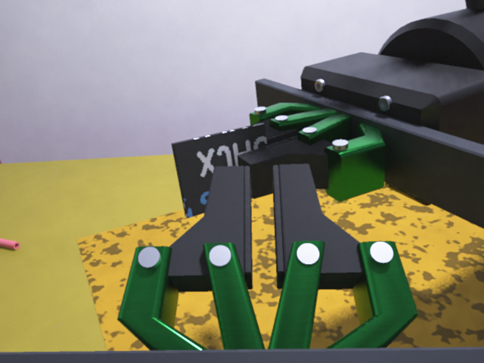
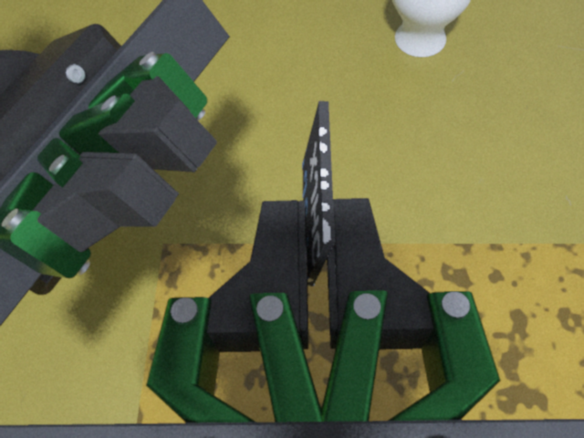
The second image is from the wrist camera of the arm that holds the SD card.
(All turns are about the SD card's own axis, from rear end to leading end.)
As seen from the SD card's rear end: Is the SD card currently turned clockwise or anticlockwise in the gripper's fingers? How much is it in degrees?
Clockwise, 10°

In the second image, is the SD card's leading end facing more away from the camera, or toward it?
Away
